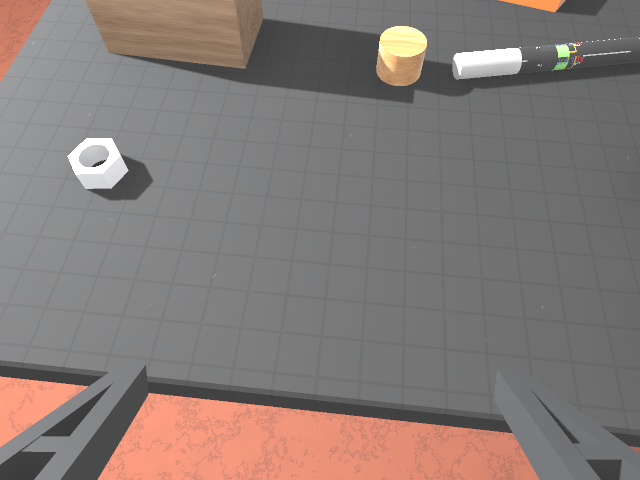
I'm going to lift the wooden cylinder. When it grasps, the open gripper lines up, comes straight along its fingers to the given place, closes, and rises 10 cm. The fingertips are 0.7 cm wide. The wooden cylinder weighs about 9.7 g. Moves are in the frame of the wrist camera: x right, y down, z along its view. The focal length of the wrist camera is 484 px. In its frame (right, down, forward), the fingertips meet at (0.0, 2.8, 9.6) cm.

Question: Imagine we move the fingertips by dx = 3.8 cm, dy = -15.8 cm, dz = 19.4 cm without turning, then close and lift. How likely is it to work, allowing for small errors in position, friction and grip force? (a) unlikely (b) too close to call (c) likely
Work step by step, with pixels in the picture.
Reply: Open fingertips: (326, 22) and (442, 23)
Their height above the table: 3.9 cm
Way in: clear.
Between the pads: nothing. They close 1.9 cm short of it.
Answer: a

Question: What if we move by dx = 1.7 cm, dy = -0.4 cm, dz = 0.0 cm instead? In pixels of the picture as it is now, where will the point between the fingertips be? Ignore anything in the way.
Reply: (405, 362)

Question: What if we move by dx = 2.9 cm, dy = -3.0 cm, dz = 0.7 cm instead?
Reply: (458, 232)
